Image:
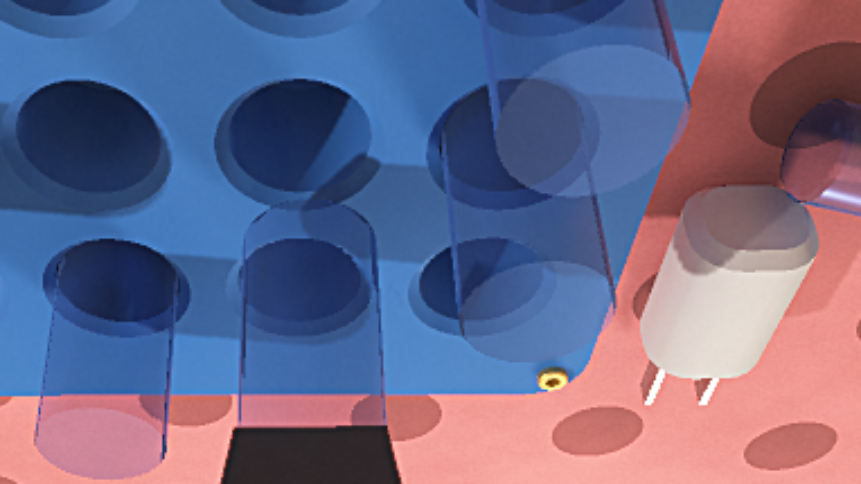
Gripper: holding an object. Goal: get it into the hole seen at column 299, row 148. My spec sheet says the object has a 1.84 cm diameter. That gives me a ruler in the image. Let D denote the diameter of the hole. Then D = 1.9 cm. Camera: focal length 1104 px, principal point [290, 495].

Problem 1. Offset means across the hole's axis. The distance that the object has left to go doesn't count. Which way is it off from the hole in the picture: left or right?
Right

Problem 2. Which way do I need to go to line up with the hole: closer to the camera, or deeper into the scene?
Closer to the camera.

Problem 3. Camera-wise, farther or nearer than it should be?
Farther

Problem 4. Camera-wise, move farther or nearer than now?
Nearer
